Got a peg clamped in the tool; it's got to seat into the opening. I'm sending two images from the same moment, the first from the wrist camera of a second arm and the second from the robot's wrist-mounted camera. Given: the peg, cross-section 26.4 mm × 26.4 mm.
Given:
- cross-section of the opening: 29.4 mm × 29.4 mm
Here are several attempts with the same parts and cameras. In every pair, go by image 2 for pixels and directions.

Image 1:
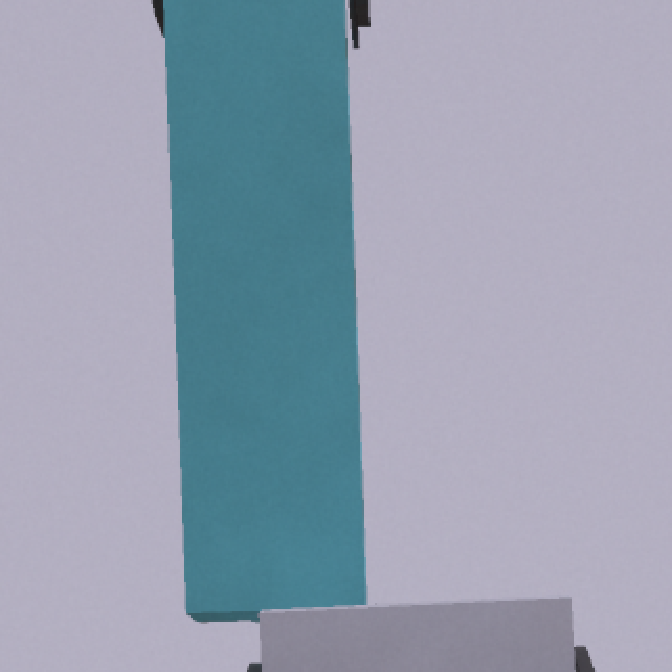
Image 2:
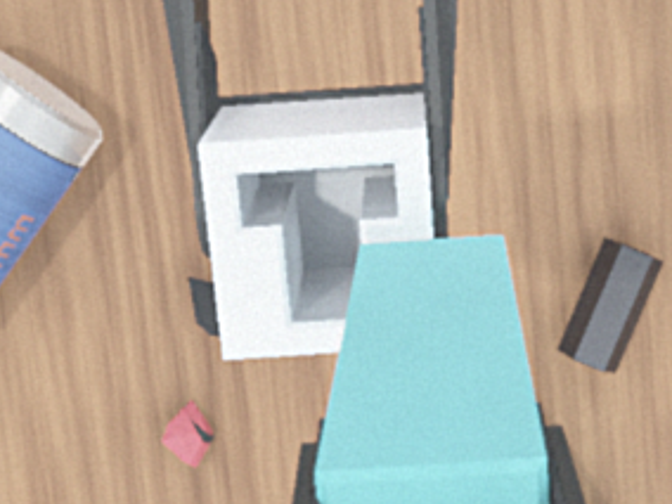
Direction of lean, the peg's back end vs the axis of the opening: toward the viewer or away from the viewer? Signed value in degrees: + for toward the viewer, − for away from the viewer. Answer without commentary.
2
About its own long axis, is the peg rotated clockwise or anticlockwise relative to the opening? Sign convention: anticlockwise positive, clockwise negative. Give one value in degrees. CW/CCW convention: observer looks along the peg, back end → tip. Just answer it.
0
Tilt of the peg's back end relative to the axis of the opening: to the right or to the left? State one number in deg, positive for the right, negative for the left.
-1
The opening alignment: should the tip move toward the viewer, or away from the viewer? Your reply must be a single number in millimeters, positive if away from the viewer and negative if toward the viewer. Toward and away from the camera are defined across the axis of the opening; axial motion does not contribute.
-9.9
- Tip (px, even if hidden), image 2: (436, 306)
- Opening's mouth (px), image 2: (322, 247)

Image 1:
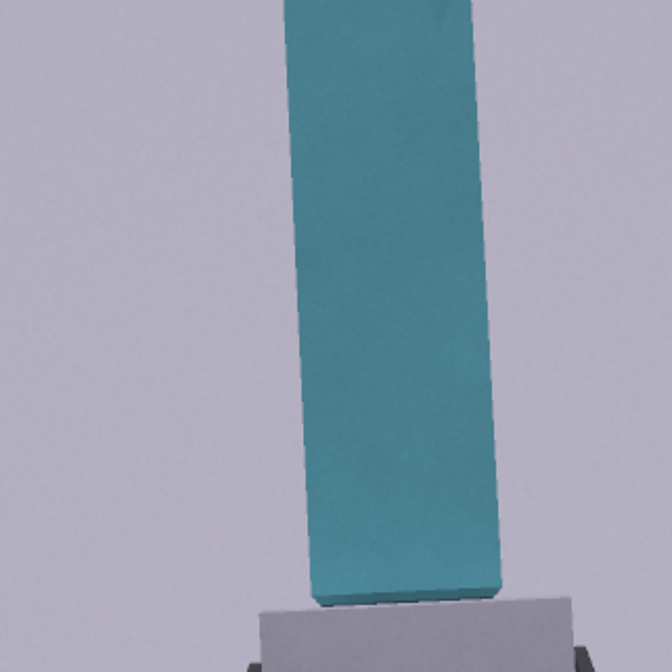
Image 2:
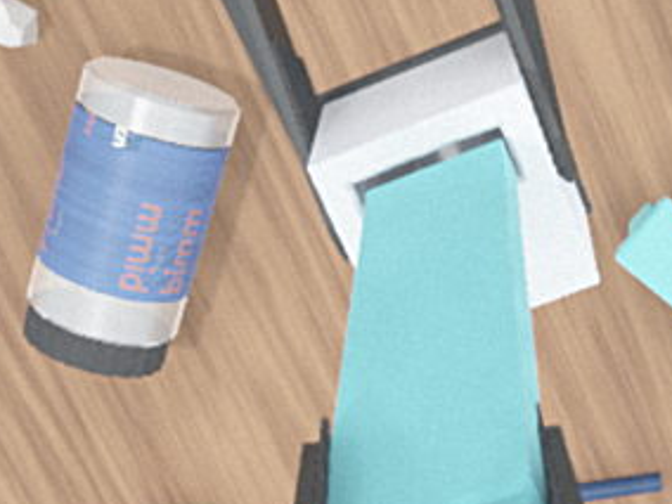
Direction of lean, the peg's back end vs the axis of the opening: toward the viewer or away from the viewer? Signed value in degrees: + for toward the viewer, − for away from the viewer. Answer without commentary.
0
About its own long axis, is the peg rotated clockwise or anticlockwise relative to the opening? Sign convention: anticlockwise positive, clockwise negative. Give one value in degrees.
0
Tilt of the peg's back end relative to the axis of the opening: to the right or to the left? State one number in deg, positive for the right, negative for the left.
0
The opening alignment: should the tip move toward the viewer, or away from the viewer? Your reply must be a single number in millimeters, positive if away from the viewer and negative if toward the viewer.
0.4
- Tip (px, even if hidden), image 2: (461, 226)
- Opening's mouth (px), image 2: (455, 226)
